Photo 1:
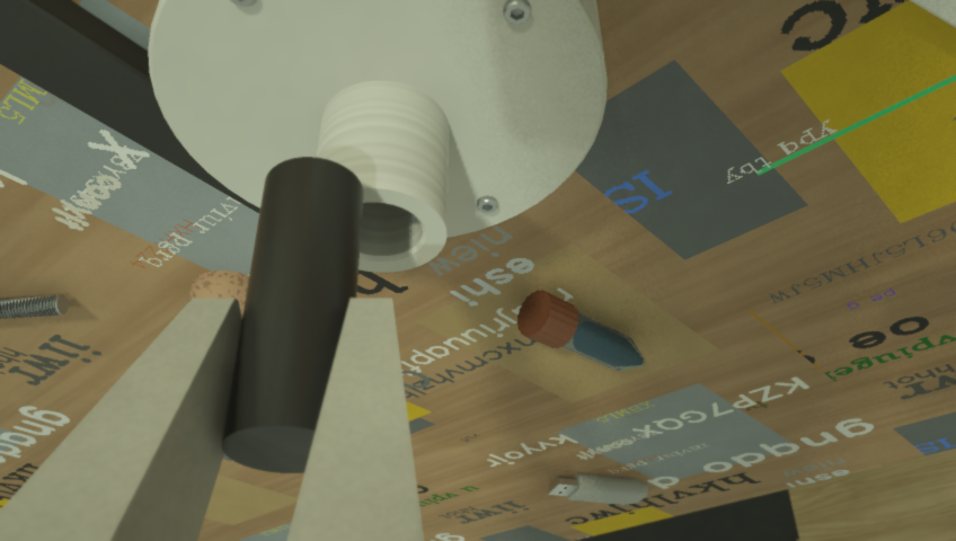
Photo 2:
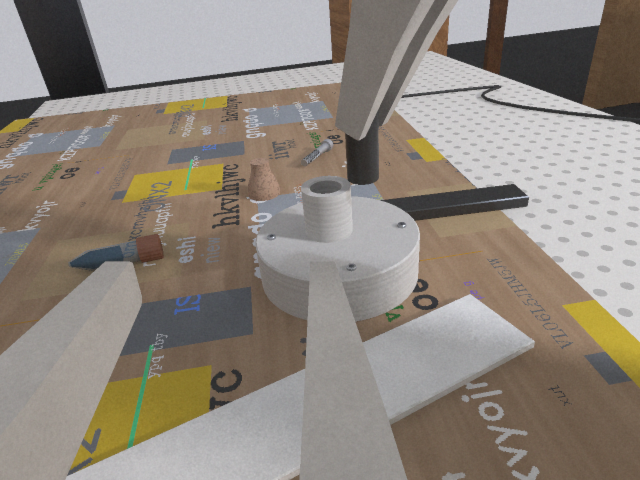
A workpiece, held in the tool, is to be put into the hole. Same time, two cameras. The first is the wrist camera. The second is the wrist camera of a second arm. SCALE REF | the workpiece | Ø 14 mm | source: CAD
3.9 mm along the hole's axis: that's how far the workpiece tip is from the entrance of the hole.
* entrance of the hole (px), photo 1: (377,233)
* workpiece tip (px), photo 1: (314,190)
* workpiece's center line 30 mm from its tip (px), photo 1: (293,377)
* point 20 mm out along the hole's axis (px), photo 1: (368,341)
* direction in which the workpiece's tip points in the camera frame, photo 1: [-0.03, -0.82, 0.57]
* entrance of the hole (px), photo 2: (325,185)
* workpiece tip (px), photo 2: (363,177)
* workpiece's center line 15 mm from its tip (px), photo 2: (362,145)
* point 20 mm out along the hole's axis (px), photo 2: (322,143)
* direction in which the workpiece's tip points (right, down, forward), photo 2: [0.07, 0.83, 0.56]
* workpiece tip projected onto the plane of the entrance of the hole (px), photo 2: (363,185)
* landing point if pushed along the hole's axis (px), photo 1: (317,169)

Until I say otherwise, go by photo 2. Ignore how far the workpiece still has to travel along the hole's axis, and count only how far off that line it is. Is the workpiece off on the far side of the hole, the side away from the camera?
No

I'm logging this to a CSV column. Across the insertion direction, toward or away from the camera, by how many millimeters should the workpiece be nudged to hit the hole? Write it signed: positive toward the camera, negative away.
-2

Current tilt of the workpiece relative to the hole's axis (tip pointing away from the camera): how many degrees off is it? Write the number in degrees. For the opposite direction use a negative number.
2
